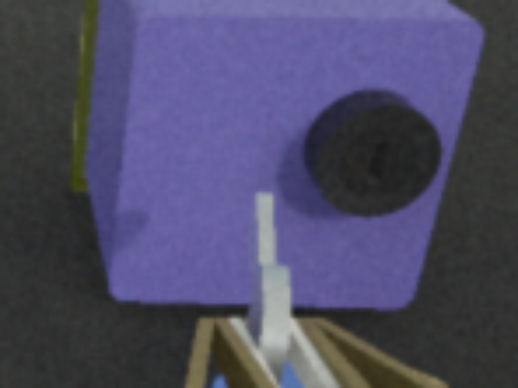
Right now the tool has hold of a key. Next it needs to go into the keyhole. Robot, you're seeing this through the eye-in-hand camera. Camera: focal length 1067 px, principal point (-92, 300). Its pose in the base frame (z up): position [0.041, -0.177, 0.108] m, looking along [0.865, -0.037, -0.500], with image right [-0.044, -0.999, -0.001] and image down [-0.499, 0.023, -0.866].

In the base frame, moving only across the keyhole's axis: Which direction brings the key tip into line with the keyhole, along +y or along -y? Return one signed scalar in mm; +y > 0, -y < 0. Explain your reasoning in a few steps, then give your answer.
Move right ≈ 24.1 mm, along [-0.11, -0.99, 0.00]
Move down in the image ≈ 0.5 mm, along [0.00, 0.00, -1.00]
y: 24.1 × -0.99 + 0.5 × 0.0 = -23.9 mm
Answer: -23.9

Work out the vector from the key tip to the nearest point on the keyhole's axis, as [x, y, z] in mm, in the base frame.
[-2.5, -24.0, -0.5]

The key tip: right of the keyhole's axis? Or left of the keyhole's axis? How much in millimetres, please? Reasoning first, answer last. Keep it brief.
Tip at (260, 203), keyhole at (378, 163)
Gap along the axis ≈ 19.1 mm
Pushed straight in, it lands at (236, 157)
Its miss has a component of 142.5 px left
Scale that way ≈ 5.91 px/mm
Offset = 142.5 / 5.91 = 24.1 mm
Answer: Left, 24.1 mm

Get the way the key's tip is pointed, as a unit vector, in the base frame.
[0.95, -0.29, 0.12]

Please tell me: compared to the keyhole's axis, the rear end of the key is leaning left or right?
Left

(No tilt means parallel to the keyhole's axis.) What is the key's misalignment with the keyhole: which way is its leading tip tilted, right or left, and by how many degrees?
Right, 11 degrees

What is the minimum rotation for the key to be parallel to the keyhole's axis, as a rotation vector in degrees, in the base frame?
[1, 7, 11]

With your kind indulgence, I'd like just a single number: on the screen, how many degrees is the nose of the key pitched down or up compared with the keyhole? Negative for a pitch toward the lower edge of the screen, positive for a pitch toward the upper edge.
+7°

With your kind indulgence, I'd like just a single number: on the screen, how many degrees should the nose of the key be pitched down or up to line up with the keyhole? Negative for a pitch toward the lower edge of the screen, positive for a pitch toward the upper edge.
-7°
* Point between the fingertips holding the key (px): (258, 330)
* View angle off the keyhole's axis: 30 deg
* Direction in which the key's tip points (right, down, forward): [0.25, -0.58, 0.77]
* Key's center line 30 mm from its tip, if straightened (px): (311, 298)
